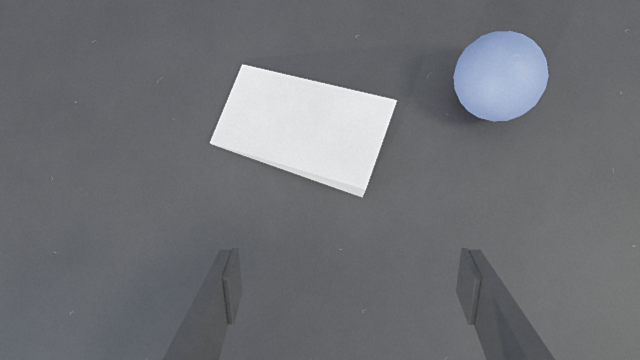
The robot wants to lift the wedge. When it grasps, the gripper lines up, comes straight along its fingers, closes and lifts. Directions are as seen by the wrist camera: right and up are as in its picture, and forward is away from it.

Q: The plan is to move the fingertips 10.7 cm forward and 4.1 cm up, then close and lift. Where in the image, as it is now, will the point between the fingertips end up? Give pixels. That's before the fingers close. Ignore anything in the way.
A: [337, 160]

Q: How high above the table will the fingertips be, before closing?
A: 1.8 cm

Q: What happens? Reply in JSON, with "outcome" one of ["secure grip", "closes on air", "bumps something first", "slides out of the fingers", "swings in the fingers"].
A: {"outcome": "slides out of the fingers"}
